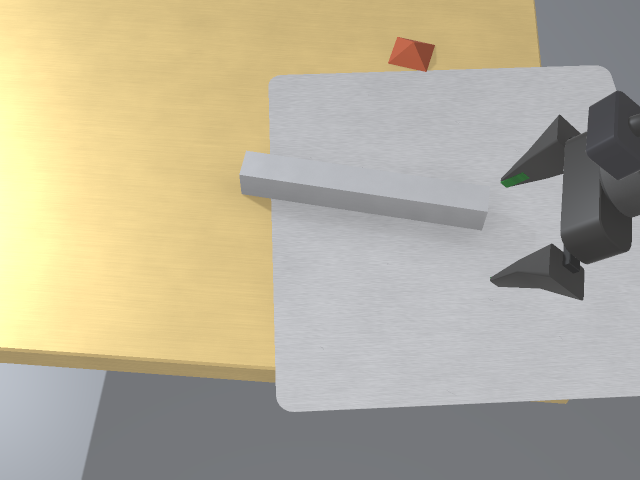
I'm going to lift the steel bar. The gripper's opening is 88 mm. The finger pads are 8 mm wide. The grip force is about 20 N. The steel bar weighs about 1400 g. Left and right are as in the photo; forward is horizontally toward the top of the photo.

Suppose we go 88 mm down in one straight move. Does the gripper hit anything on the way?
Yes.
